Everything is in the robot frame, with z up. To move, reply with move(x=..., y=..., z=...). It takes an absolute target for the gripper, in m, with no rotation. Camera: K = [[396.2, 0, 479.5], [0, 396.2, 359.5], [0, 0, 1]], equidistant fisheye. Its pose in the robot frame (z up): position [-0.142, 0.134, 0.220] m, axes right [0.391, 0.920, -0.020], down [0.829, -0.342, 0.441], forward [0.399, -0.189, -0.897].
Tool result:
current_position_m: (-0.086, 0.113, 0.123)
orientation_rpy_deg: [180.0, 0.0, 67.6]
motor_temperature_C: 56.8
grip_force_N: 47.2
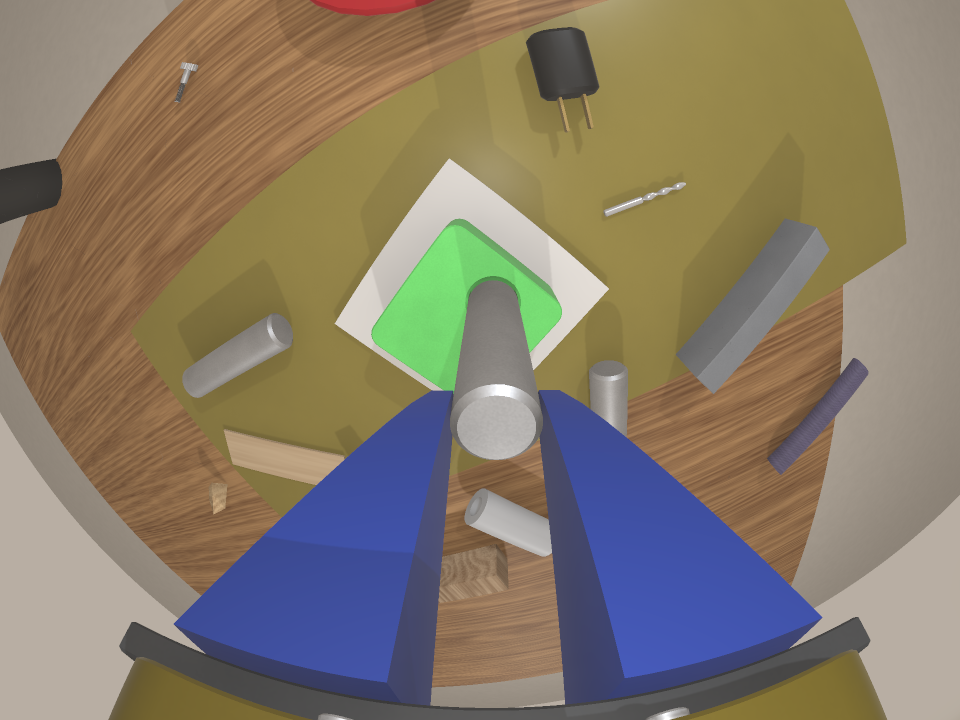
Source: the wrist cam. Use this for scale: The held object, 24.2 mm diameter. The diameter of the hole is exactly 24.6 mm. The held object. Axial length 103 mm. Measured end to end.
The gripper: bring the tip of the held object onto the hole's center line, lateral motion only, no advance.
move(x=-0.086, y=0.113, z=0.123)
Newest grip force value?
47.2 N
